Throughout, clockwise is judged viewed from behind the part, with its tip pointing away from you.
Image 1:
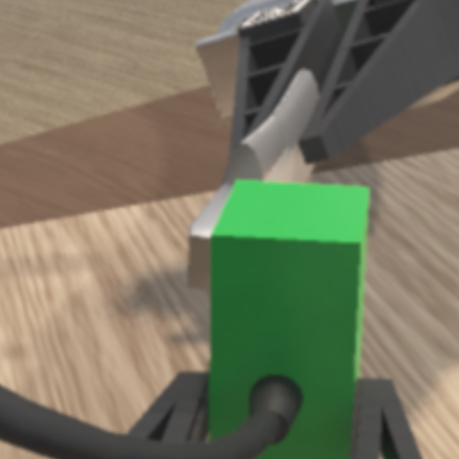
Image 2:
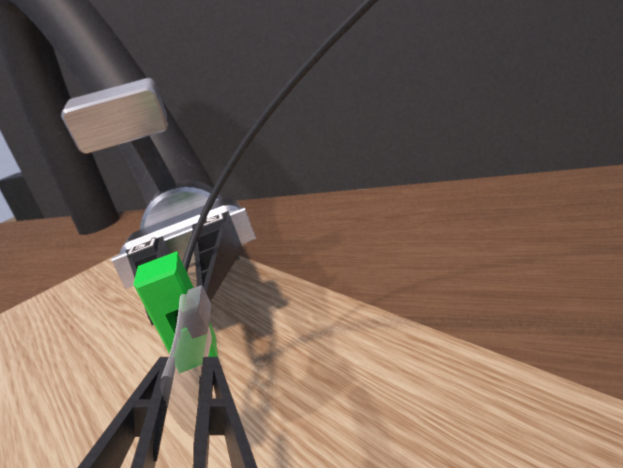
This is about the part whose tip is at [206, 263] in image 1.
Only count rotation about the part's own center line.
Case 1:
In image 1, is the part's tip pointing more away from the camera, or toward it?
toward
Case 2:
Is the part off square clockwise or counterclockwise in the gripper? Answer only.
counterclockwise
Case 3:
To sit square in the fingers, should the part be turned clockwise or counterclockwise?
clockwise
